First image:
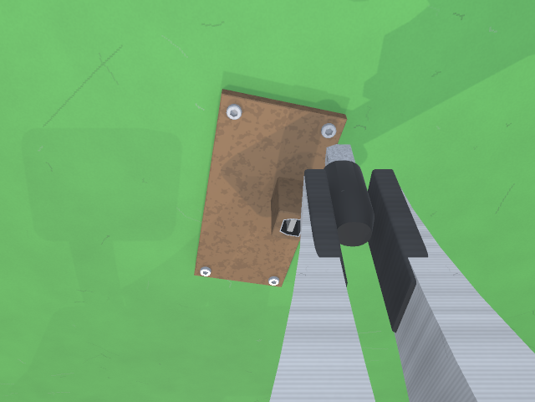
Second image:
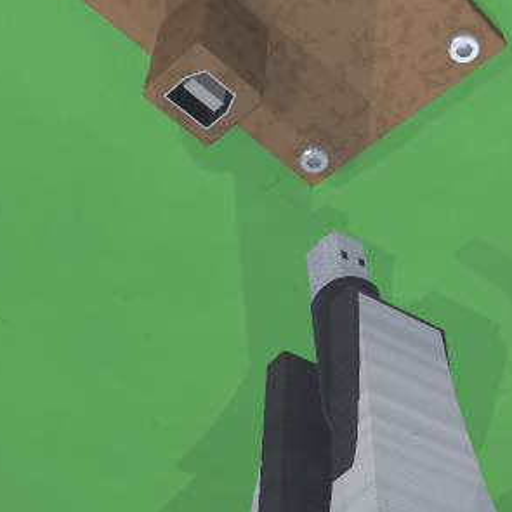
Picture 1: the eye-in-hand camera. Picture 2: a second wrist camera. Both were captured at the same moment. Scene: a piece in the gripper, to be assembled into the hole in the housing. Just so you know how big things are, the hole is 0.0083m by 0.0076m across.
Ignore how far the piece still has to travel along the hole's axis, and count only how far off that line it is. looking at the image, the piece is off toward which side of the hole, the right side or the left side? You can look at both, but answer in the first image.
the right side
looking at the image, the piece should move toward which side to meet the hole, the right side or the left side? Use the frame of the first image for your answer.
the left side
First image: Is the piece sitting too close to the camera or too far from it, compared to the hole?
Too close
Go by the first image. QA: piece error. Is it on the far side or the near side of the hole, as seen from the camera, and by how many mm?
Near side, 30.8 mm
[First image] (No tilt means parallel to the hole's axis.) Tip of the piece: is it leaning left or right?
Right.
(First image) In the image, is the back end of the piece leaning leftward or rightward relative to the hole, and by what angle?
Leftward, 2°
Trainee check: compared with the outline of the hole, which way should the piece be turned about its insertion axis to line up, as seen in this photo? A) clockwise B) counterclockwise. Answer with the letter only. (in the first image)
A
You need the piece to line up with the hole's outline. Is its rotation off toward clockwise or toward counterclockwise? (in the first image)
It's off toward counterclockwise.
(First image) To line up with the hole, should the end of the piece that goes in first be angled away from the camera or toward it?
toward
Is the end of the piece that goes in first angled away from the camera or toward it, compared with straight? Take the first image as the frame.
away
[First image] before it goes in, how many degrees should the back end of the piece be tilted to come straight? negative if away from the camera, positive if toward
-5°
